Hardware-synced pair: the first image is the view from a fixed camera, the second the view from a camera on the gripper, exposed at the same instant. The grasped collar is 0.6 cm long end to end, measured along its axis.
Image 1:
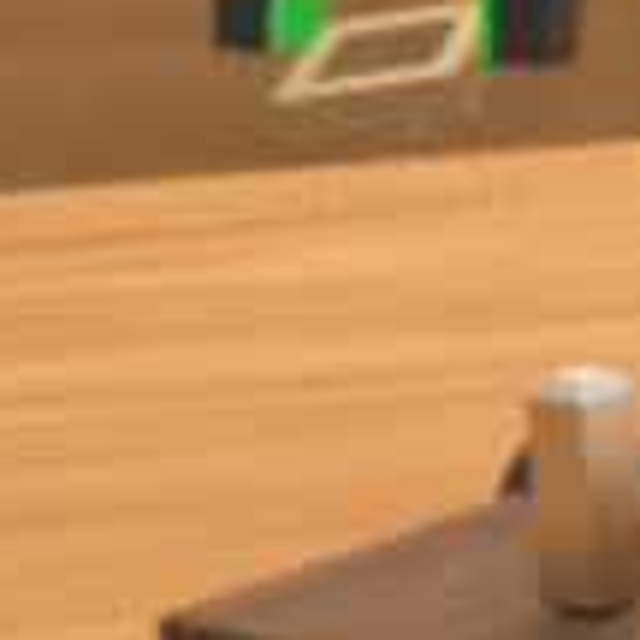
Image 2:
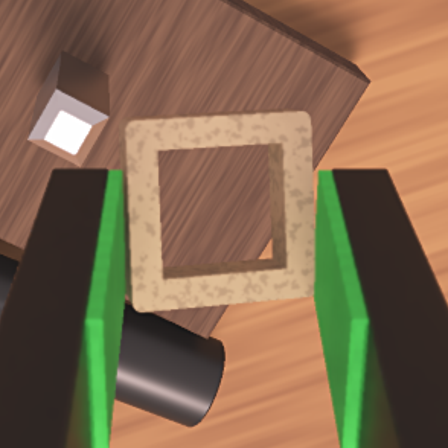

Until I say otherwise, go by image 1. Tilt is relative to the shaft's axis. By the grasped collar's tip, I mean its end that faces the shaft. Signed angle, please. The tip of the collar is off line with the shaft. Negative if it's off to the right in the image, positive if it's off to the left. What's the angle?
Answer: -11°
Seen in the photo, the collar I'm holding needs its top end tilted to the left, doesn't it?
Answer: No
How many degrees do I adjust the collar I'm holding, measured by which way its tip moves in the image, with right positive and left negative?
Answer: -11°
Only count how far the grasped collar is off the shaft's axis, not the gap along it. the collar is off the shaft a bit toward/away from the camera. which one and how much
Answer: away, 3.6 mm
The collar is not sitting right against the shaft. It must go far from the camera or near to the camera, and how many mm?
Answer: Near to the camera, by 3.6 mm.
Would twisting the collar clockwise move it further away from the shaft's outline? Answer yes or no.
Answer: No
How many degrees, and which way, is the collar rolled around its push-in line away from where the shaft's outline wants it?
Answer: 31° counterclockwise.
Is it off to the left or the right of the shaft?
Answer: left
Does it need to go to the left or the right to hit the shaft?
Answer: right
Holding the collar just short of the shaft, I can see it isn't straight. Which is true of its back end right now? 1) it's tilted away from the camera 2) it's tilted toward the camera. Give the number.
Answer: 2
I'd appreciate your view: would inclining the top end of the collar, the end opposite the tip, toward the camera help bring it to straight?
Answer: No
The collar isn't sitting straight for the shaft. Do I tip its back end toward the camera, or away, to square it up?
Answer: Away
